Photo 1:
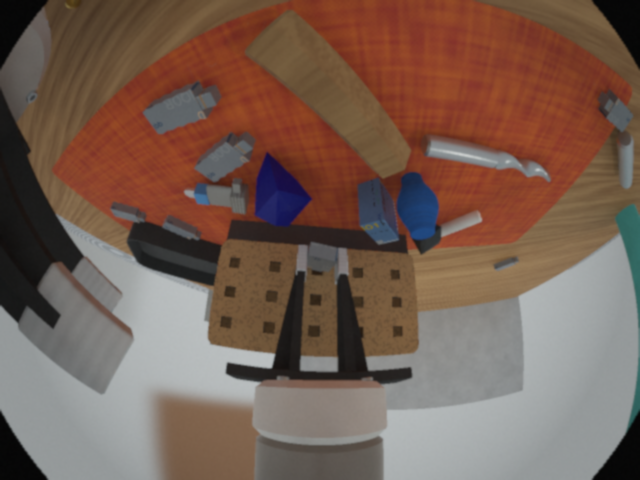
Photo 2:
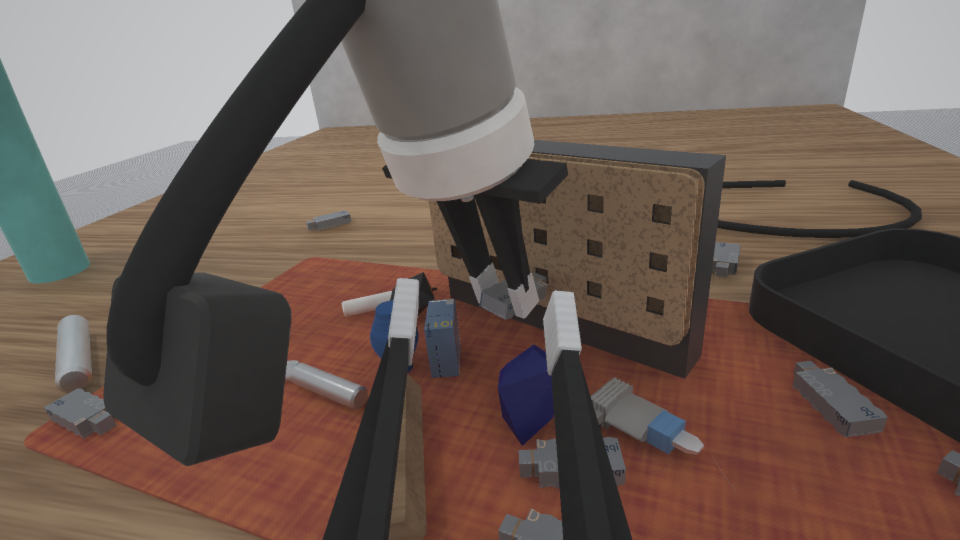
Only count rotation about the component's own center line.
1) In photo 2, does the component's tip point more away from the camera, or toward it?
Away

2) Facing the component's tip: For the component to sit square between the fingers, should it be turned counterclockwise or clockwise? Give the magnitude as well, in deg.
9° clockwise
